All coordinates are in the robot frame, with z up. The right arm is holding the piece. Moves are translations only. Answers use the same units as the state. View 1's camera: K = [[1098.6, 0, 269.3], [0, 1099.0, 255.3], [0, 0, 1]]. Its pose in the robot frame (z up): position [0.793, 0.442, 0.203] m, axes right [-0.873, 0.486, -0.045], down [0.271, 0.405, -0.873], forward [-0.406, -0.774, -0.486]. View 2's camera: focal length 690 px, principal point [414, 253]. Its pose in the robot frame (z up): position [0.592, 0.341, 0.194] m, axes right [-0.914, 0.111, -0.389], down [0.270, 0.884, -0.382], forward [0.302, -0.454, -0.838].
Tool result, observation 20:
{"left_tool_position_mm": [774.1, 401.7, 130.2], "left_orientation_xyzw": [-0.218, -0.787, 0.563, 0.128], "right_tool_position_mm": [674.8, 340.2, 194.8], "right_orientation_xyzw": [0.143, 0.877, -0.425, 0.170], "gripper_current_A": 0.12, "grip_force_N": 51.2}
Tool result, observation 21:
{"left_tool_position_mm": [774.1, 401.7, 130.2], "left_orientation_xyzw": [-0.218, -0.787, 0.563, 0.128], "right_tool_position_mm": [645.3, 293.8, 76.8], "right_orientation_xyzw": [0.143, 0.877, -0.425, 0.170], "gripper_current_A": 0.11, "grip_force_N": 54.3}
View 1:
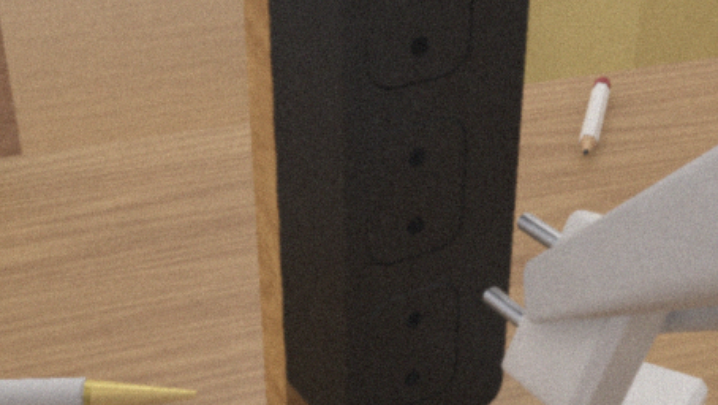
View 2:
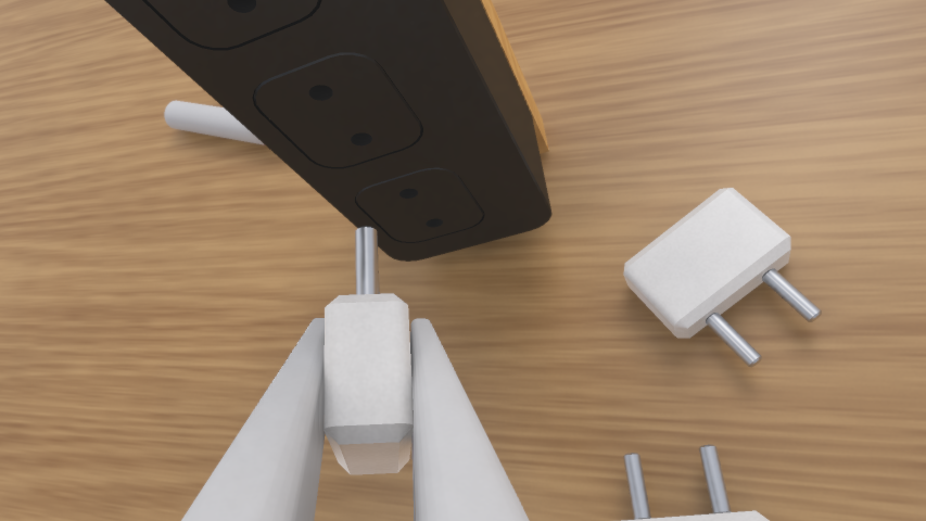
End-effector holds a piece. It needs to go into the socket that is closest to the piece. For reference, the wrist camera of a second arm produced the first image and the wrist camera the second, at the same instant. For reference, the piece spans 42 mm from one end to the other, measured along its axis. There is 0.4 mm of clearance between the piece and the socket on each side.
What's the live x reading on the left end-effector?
774.1 mm
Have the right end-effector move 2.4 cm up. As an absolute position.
[645.3, 293.8, 100.8]
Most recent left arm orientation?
[-0.218, -0.787, 0.563, 0.128]
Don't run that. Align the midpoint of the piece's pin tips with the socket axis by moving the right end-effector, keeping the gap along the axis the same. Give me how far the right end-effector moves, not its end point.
[2.3, -0.1, 3.8]
